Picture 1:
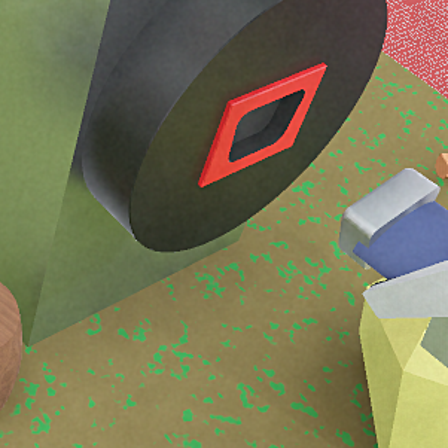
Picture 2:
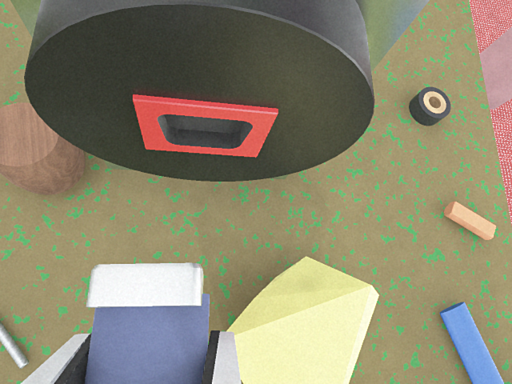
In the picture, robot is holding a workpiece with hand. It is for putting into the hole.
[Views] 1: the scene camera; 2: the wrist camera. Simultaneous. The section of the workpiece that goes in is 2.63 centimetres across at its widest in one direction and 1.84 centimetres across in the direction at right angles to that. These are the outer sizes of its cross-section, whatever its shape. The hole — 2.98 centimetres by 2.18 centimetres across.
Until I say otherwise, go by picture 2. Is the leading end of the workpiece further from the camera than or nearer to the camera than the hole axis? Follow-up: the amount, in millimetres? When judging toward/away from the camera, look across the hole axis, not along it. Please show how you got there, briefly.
Picture 2: tip at (155, 269), hole at (205, 133)
Picture 1: tip at (370, 209), hole at (264, 127)
Let g be the gap along the axis, d the offset away from picture 2's camera, and s the offset to the right in picture 2
s ≈ -11.6 mm
In picture 2 it looks 35.3 mm out along the axis: 0.89 g + 0.45 d + 0.02 s = 35.3
In picture 1 it looks -1.0 mm across the axis (down is positive): 0.77 d - 0.64 s = -1.0
Solving: g = 45.5 mm, d = -10.9 mm
So: 10.9 mm nearer
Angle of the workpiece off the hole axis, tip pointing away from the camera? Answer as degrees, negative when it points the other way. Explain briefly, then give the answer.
Tip at (155, 269)
20 mm back along its center line: (148, 354)
If it were straight, that would be at (149, 353)
The difference has a component of 0.8 px nearer to the camera
At about 0.66 px/mm, that's 0.8 / 0.66 = 1.2 mm
Its rear end leans asin(1.2 / 20) = 3° that way, so its tip points further from the camera
So: 3
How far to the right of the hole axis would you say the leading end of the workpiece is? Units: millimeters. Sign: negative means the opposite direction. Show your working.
Tip at (155, 269), hole at (205, 133)
Gap along the axis ≈ 45.2 mm
Pushed straight in, it lands at (168, 113)
Its miss has a component of 37.6 px to the left
Scale that way ≈ 3.25 px/mm
Offset = 37.6 / 3.25 = 11.6 mm
So: -11.6
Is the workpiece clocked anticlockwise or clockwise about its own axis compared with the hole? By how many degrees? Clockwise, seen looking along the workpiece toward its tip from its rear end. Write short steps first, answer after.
Across its tip, its midline runs from (108, 269) to (203, 268)
Matched to the hole, that would run from (105, 268) to (204, 269)
So it's rolled about 12° anticlockwise
So: 12 degrees anticlockwise
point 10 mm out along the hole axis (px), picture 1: (288, 146)
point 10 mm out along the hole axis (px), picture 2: (203, 161)
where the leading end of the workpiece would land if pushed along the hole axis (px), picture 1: (249, 110)
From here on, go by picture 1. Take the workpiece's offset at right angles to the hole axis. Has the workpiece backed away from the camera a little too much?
No
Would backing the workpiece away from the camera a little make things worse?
No
